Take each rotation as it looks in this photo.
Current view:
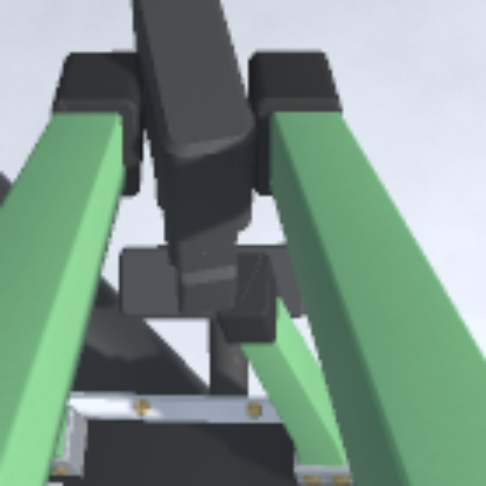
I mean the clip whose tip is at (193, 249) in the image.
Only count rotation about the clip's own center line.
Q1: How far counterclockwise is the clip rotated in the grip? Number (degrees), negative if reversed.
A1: 10
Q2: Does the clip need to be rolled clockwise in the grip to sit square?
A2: Yes
